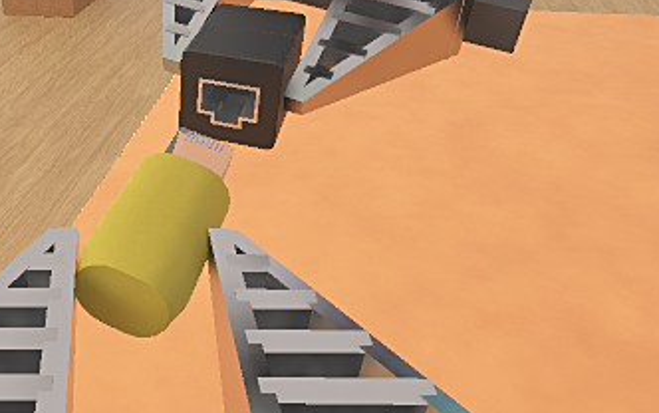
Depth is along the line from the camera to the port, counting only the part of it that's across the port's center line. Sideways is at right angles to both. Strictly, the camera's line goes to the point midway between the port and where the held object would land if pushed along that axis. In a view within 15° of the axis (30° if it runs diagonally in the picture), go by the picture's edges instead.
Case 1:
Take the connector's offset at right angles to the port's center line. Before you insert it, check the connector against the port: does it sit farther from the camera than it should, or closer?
Farther

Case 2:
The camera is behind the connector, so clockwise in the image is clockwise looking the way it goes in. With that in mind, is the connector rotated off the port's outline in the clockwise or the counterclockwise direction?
It's rotated off in the clockwise direction.

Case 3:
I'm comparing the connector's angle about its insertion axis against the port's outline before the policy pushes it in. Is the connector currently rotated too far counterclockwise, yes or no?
No.

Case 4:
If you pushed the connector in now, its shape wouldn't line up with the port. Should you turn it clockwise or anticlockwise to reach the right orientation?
Turn it anticlockwise.
